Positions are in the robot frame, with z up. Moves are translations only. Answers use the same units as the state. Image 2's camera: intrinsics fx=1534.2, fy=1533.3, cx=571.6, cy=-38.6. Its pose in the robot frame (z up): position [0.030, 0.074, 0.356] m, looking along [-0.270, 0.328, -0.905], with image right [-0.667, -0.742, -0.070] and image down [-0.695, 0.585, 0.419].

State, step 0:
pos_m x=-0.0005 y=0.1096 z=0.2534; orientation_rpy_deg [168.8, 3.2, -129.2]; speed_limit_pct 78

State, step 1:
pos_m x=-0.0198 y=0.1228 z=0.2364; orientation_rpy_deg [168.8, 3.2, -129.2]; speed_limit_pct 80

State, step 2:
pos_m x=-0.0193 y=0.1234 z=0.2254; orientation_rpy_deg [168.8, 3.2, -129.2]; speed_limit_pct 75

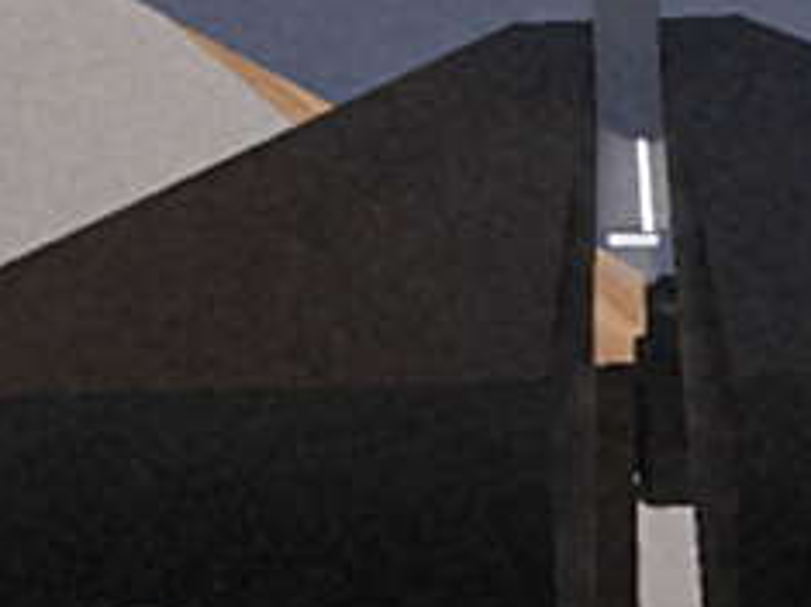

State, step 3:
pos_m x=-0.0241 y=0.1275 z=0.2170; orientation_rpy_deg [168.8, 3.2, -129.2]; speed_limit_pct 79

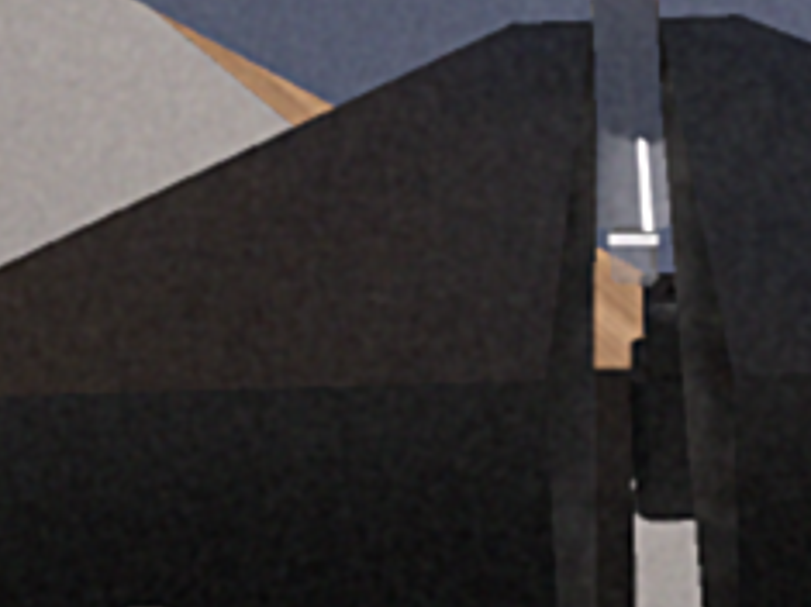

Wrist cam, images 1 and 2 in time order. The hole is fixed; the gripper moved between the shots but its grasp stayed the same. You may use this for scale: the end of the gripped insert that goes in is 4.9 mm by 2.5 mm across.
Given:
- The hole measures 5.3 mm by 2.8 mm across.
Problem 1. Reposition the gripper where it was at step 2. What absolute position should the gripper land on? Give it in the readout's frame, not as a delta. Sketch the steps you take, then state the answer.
Now at x=-0.0241 y=0.1275 z=0.2170
Move by x=0.0048 y=-0.0041 z=0.0084
x: -0.0241 + 0.0048 = -0.0193
y: 0.1275 - 0.0041 = 0.1234
z: 0.2170 + 0.0084 = 0.2254
=> x=-0.0193 y=0.1234 z=0.2254

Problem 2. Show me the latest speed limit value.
79%

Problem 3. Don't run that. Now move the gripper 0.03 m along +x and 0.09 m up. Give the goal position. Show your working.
Now at x=-0.0241 y=0.1275 z=0.2170
Move by x=0.0300 y=0.0000 z=0.0900
x: -0.0241 + 0.0300 = 0.0059
y: 0.1275 + 0.0000 = 0.1275
z: 0.2170 + 0.0900 = 0.3070
=> x=0.0059 y=0.1275 z=0.3070
